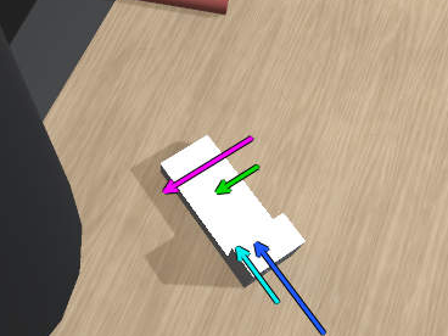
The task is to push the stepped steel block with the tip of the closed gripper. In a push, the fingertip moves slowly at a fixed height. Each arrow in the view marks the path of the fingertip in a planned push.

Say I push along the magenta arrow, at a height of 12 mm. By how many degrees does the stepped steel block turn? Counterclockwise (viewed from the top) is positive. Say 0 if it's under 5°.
42
